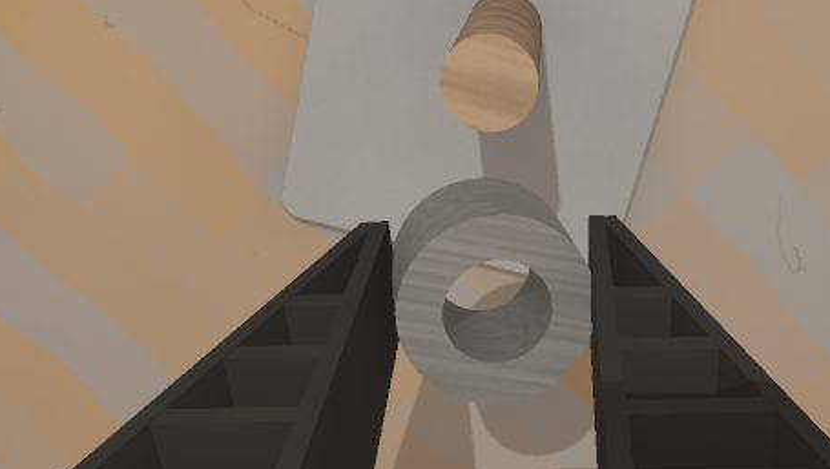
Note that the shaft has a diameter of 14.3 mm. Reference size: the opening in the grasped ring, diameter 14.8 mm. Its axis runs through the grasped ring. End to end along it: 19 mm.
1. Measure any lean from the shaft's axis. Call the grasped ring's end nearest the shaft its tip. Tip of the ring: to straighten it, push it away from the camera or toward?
Toward
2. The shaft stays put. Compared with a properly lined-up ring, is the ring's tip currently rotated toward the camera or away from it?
The tip is rotated 4.4° away from the camera.
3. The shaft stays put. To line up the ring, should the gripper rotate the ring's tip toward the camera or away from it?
Rotate the tip 4.4° toward the camera.
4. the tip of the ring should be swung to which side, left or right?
right
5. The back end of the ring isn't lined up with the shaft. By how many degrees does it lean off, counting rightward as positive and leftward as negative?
+9.9°
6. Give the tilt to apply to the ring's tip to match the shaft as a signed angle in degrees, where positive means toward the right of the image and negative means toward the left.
+9.9°
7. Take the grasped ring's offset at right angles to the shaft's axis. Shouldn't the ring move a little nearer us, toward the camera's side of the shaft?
Yes
